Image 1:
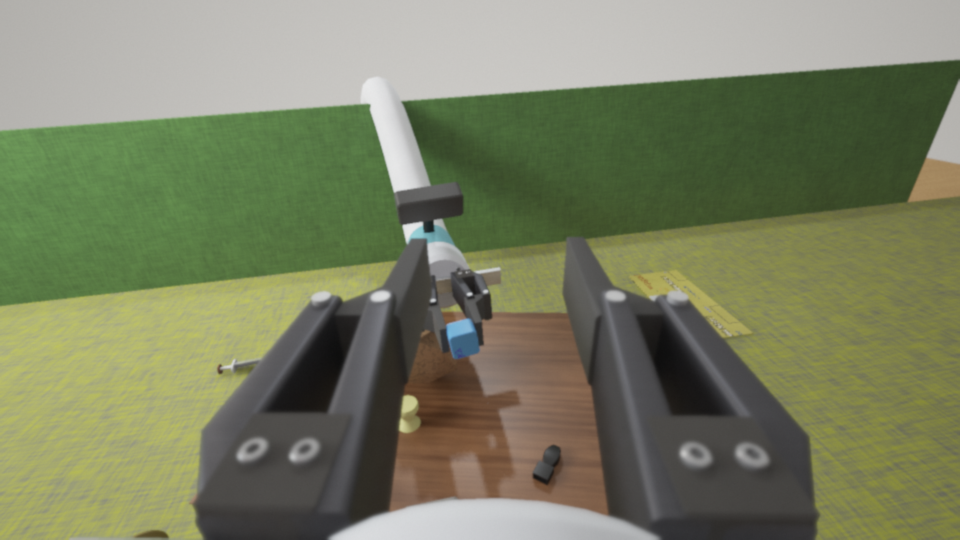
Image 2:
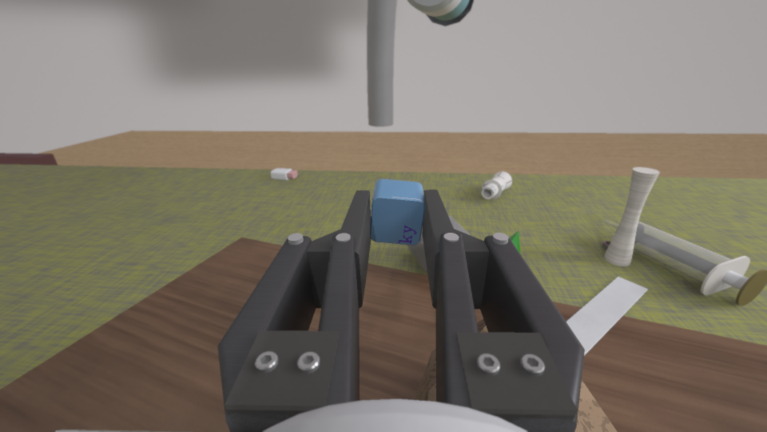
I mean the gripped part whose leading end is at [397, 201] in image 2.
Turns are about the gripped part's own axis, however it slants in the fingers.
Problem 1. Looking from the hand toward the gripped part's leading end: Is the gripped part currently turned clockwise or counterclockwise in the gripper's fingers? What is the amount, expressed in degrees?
6° clockwise
